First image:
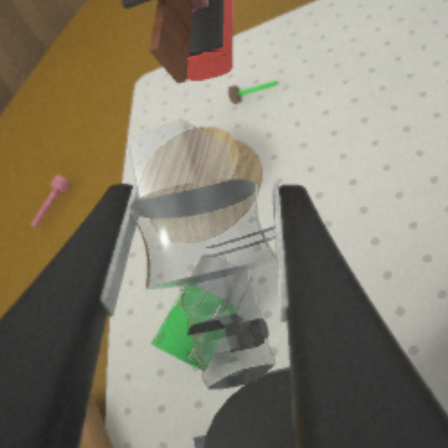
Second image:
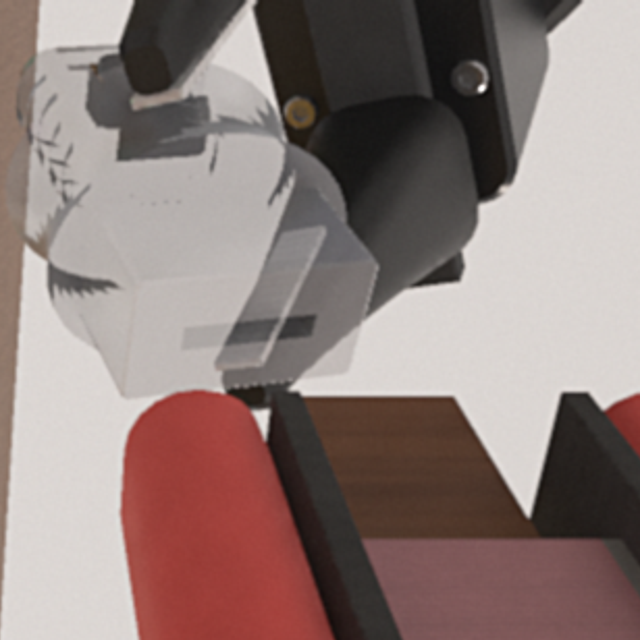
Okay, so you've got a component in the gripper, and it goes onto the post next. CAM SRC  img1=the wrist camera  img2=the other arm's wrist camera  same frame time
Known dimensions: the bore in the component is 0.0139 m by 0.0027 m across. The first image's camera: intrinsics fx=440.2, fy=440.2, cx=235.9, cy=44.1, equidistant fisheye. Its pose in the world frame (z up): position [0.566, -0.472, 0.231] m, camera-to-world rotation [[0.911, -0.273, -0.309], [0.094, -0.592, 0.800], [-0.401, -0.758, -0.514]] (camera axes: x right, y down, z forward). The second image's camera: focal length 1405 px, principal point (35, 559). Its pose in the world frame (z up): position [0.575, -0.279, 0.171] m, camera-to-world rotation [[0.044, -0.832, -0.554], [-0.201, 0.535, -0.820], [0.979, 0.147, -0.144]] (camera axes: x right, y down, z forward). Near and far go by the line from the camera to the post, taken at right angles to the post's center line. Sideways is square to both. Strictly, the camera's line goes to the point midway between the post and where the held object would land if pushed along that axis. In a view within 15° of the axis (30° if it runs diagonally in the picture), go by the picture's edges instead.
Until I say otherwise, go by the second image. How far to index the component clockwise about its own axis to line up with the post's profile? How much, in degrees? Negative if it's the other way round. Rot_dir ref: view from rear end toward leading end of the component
1
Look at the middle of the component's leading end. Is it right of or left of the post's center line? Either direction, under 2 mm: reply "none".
Left
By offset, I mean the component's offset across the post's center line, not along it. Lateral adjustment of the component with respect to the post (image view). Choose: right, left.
Right
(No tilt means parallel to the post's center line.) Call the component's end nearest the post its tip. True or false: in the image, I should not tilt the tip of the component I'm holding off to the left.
False
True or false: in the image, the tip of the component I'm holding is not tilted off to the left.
True
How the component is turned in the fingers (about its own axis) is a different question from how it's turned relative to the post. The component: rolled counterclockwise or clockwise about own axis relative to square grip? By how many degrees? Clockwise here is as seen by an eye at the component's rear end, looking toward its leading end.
Counterclockwise, 21°
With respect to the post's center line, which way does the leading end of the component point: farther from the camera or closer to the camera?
Farther
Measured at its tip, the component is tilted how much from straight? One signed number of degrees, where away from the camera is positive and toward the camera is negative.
+16°
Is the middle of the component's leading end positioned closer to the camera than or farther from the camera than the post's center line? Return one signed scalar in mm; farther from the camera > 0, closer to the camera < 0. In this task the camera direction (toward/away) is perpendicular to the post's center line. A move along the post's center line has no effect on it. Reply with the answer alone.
-4.1
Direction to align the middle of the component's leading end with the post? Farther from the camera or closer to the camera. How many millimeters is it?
Farther, 4.1 mm
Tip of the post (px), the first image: (168, 67)
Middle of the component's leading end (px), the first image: (181, 142)
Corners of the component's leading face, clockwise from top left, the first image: (126, 139), (180, 116), (229, 143), (182, 161)
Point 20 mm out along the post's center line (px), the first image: (159, 141)
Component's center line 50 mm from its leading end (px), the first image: (237, 359)
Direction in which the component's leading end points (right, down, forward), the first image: [-0.26, -0.82, 0.52]
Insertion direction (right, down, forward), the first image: [0.00, -0.75, 0.66]
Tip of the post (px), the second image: (375, 408)
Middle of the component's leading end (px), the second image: (249, 332)
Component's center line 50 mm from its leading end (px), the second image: (98, 100)
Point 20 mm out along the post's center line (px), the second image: (329, 315)
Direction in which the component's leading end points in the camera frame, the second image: [0.26, 0.68, -0.69]
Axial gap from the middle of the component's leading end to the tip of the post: 15.7 mm
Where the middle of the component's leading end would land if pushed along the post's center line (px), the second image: (277, 406)
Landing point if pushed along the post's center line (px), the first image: (185, 87)
